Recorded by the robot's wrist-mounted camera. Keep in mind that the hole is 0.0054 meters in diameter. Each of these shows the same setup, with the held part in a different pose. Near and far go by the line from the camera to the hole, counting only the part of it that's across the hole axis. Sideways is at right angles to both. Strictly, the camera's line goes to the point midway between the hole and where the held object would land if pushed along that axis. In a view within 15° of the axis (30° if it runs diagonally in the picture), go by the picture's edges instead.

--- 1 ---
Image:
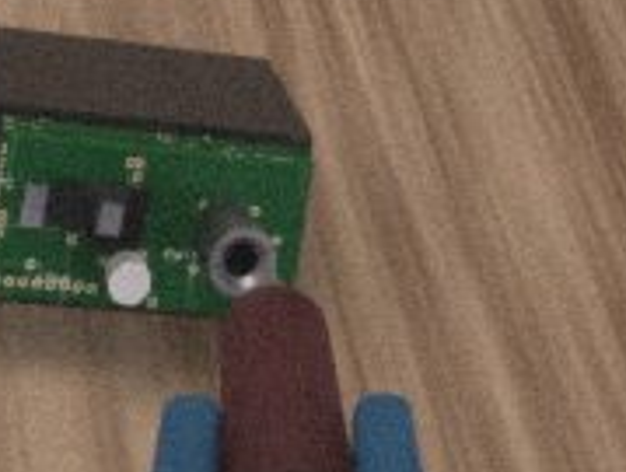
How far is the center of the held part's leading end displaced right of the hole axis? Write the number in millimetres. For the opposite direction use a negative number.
2.2
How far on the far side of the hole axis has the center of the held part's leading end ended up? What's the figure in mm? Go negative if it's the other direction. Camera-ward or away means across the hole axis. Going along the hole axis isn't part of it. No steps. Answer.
-2.3

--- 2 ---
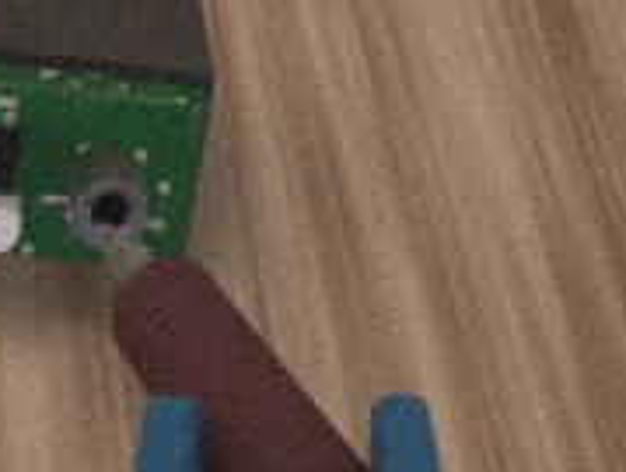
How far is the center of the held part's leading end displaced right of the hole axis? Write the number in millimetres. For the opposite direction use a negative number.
-1.3
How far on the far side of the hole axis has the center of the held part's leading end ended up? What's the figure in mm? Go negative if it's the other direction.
0.2

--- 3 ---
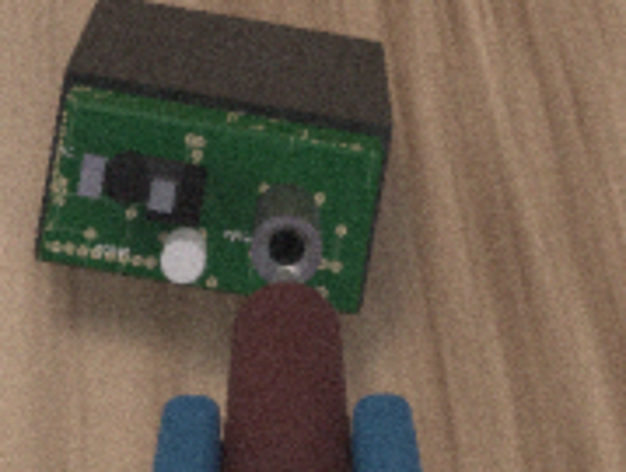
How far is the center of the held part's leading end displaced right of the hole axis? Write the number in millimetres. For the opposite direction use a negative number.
0.0
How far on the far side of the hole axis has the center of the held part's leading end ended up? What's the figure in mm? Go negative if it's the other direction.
0.0

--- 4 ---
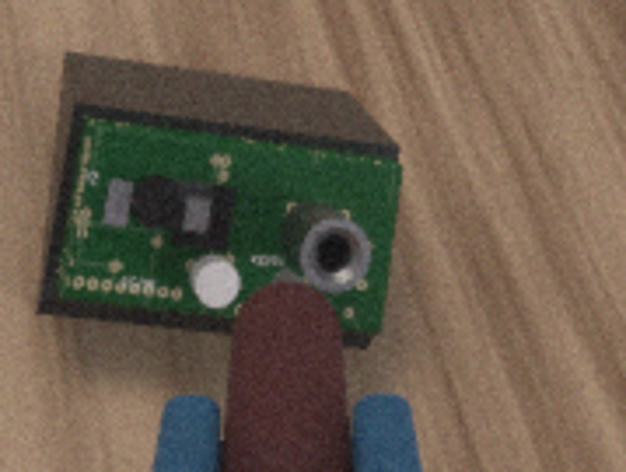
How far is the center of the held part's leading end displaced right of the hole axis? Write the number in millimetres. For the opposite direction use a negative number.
-8.4
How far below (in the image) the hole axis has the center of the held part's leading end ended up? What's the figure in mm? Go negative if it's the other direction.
0.7

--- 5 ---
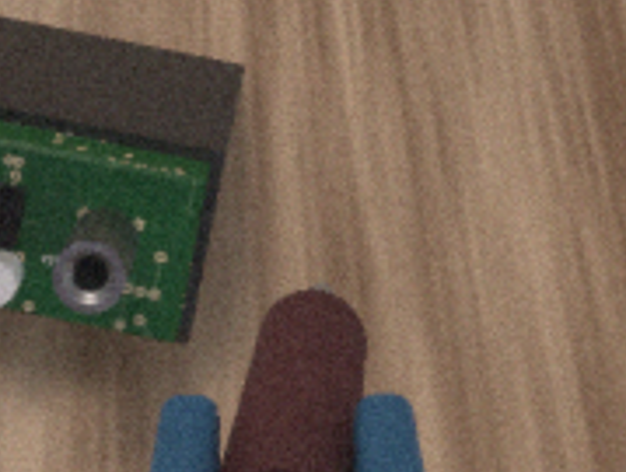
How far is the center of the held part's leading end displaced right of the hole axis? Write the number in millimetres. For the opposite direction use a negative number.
32.8
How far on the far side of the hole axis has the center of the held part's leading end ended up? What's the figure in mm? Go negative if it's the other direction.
-7.9

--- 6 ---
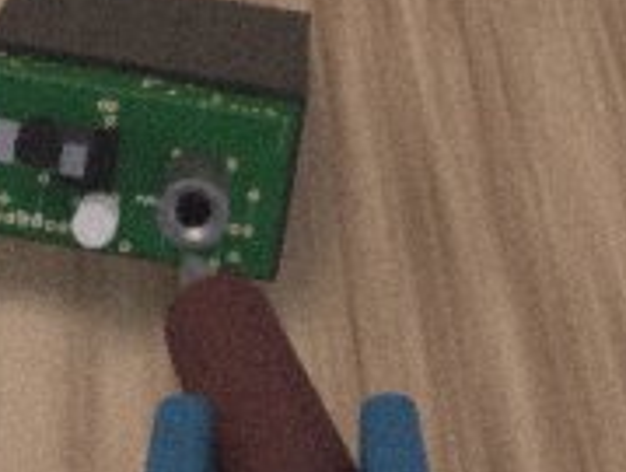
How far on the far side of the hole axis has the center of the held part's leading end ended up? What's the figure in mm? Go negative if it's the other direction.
2.5

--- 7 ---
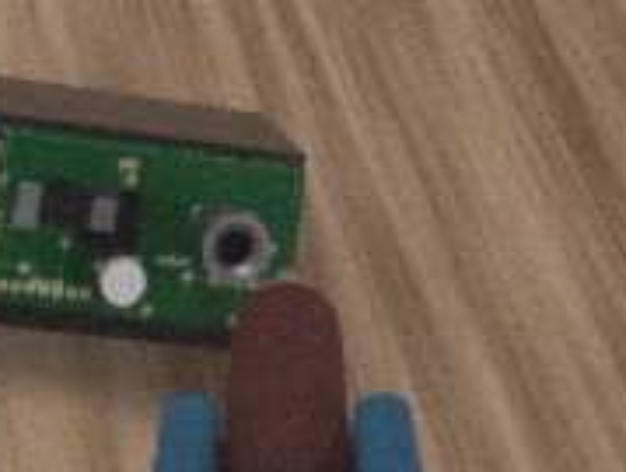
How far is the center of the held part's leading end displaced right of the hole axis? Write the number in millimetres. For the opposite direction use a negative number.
3.9
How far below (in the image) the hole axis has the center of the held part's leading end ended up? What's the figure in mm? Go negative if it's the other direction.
0.9

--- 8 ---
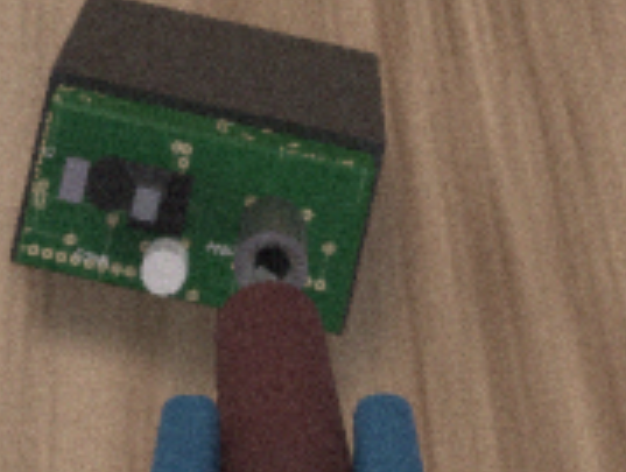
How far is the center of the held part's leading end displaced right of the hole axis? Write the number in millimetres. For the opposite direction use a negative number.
-1.5
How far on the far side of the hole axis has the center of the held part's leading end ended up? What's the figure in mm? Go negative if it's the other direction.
-0.1
